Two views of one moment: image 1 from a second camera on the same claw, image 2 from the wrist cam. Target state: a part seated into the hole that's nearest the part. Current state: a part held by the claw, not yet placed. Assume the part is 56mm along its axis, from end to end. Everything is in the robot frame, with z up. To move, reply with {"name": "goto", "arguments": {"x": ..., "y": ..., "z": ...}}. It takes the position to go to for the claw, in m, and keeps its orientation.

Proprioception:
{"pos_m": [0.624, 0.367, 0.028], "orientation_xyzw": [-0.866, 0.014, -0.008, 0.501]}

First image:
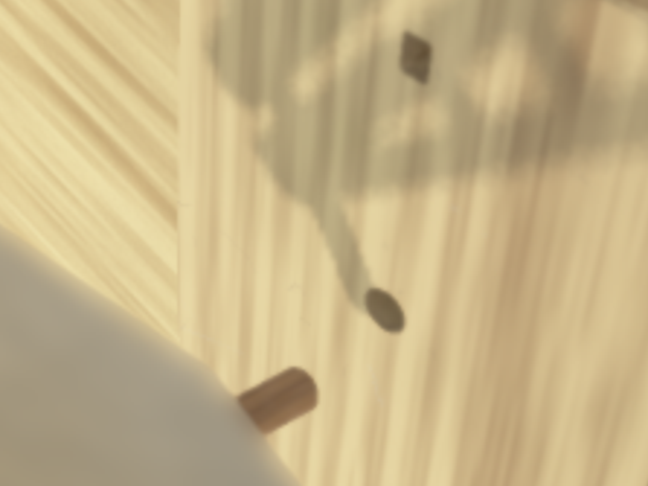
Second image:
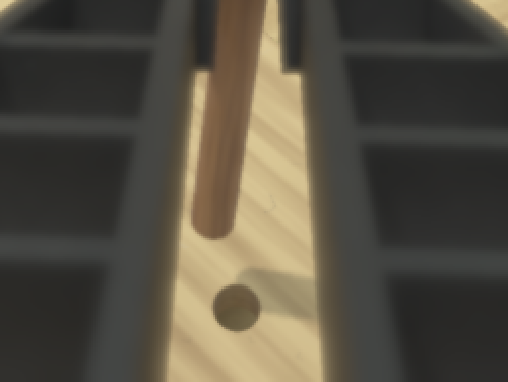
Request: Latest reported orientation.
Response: [-0.866, 0.014, -0.008, 0.501]
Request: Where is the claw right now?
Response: [0.624, 0.367, 0.028]
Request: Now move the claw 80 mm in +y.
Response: {"name": "goto", "arguments": {"x": 0.624, "y": 0.447, "z": 0.028}}
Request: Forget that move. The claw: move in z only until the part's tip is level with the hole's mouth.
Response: {"name": "goto", "arguments": {"x": 0.624, "y": 0.367, "z": 0.020}}
